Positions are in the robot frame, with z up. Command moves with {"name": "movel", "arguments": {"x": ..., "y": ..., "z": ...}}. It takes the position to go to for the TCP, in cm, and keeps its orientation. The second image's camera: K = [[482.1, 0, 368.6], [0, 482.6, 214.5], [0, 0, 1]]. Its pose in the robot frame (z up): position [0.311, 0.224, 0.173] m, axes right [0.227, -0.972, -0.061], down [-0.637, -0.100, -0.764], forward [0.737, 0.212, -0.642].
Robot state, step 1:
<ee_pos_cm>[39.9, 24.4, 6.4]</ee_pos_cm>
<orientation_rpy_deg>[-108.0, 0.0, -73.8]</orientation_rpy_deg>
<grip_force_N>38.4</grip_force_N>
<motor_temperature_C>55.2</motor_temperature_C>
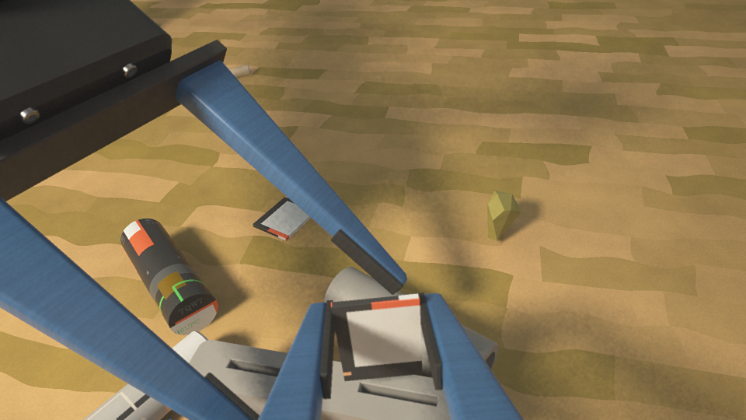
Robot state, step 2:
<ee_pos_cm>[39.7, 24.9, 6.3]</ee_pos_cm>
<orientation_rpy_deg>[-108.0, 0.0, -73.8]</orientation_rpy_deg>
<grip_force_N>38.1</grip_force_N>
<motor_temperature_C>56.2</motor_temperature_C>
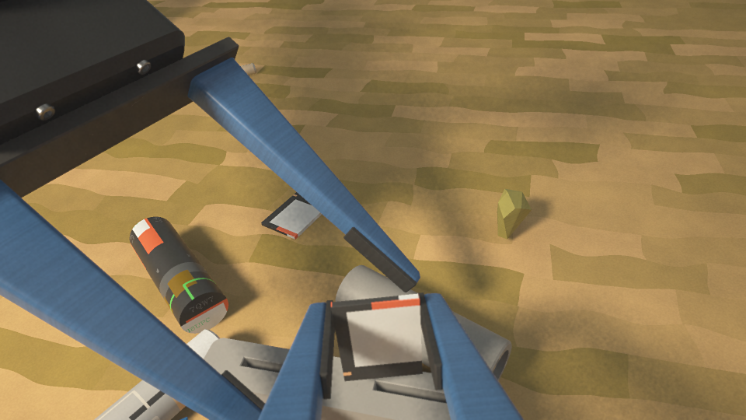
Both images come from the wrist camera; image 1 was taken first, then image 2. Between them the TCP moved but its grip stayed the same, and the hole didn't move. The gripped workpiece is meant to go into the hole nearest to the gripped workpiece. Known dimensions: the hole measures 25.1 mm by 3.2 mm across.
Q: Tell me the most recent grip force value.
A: 38.1 N
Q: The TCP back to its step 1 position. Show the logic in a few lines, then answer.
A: Now at [39.7, 24.9, 6.3]
Move by [0.2, -0.5, 0.1]
x: 39.7 + 0.2 = 39.9
y: 24.9 - 0.5 = 24.4
z: 6.3 + 0.1 = 6.4
Answer: {"name": "movel", "arguments": {"x": 39.9, "y": 24.4, "z": 6.4}}
